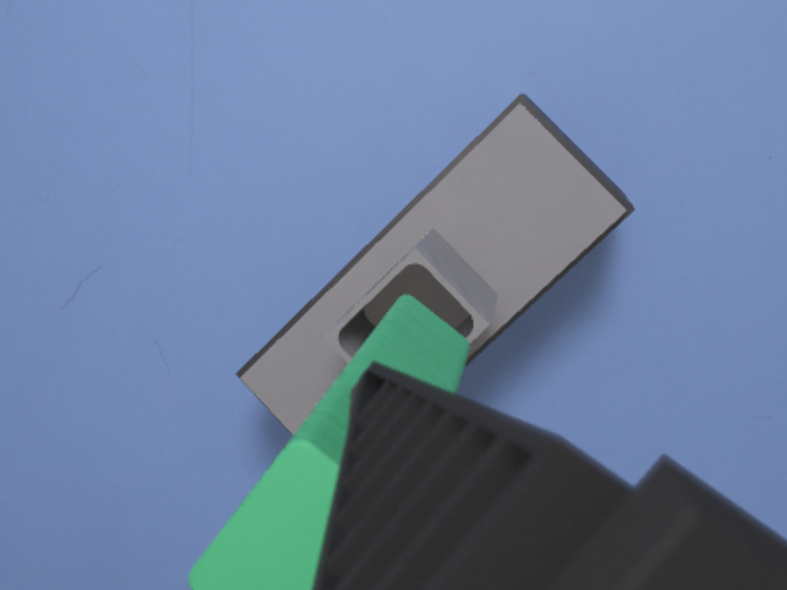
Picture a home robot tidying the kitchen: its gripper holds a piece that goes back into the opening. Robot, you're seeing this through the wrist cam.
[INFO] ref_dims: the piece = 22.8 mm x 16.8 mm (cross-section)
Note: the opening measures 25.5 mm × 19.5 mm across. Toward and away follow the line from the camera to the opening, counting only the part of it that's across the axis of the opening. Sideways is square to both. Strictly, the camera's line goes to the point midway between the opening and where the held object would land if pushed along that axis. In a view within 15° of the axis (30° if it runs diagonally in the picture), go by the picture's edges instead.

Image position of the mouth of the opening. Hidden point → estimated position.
(405, 331)
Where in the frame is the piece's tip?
(404, 362)
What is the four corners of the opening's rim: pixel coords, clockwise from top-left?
(332, 337), (415, 256), (480, 324), (395, 404)
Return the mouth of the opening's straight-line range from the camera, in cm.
20.2 cm
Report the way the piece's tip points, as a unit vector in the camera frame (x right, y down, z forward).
[0.17, -0.06, 0.98]
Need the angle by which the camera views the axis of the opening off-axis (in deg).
17
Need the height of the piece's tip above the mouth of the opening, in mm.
17.7
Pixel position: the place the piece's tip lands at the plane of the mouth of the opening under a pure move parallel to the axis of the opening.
(417, 338)
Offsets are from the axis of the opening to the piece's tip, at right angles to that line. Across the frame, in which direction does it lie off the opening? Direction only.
right
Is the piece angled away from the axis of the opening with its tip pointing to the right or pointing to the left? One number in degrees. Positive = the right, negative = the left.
0
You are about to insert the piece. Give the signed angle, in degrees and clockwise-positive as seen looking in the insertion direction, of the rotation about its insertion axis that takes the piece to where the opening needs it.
+8°
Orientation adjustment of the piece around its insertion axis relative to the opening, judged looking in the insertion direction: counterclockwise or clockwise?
clockwise
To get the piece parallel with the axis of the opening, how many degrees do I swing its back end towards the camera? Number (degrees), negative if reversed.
0
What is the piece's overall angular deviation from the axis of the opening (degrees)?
0
